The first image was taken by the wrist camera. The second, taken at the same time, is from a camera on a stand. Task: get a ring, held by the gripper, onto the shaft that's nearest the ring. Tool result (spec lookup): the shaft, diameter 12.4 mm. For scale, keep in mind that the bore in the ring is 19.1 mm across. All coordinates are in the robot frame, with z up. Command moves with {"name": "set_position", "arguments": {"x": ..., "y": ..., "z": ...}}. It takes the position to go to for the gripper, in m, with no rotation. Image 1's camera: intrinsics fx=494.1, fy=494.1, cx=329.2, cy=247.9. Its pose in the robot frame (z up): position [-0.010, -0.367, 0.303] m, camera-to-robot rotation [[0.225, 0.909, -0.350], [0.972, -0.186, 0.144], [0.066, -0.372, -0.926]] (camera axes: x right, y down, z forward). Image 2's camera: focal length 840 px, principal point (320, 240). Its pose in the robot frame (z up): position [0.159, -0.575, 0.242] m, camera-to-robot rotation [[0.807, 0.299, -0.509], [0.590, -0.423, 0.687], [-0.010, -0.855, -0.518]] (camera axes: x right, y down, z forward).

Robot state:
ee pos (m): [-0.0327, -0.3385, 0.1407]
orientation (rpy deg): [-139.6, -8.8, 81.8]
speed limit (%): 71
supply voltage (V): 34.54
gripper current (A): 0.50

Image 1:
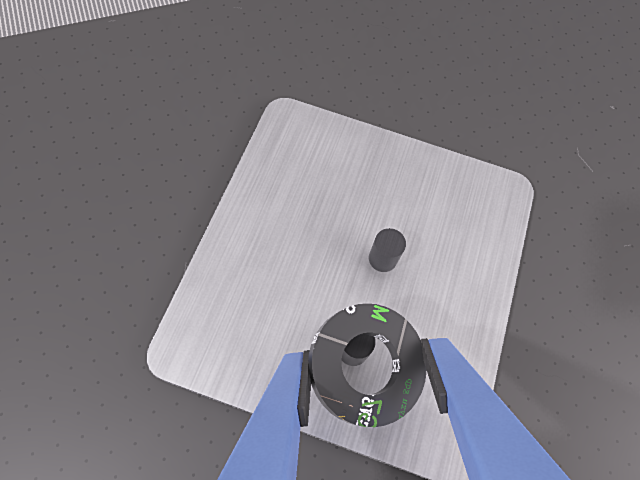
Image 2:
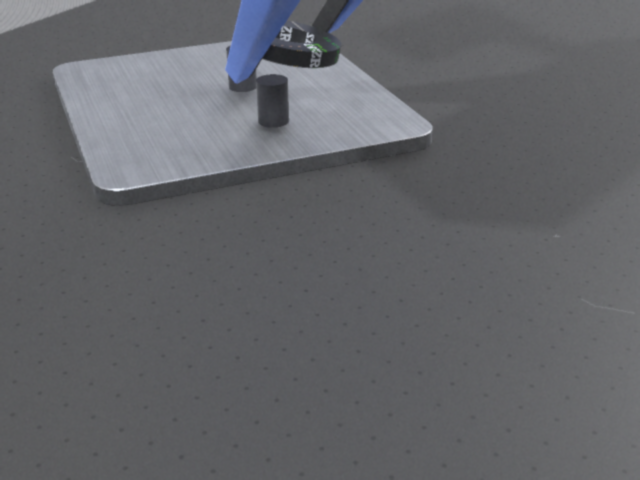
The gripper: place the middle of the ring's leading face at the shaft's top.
{"name": "set_position", "arguments": {"x": -0.0427, "y": -0.3363, "z": 0.1267}}
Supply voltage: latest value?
34.54 V
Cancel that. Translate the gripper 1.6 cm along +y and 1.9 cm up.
{"name": "set_position", "arguments": {"x": -0.0327, "y": -0.3225, "z": 0.1597}}
